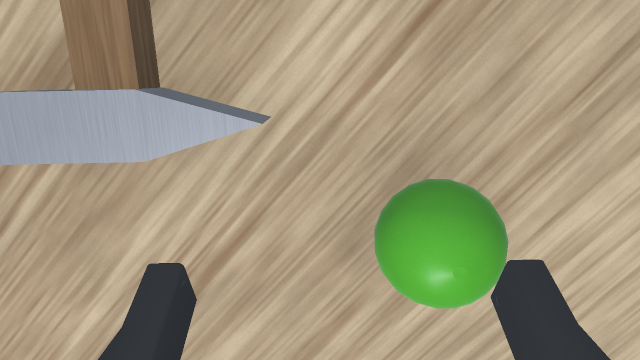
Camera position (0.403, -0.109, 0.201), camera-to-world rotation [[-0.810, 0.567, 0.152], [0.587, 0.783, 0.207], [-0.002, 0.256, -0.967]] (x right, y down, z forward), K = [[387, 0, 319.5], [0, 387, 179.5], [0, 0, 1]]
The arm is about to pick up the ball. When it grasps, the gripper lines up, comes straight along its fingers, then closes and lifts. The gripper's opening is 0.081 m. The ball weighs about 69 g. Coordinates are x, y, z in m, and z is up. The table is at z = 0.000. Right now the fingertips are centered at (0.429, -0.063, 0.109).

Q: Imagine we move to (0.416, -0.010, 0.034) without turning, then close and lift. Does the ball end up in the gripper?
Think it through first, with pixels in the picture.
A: Open fingertips: (335, 268) and (505, 267)
Their height above the table: 0.034 m
Way in: clear.
The fingers overlap it by 0.022 m from their tips.
Width at the pads: 0.056 m
Once gripped, the pads press on it about 20° from head-on.
Weight: about 69 g
Center of mass: (437, 241)
The pads can hold that.
Answer: Yes
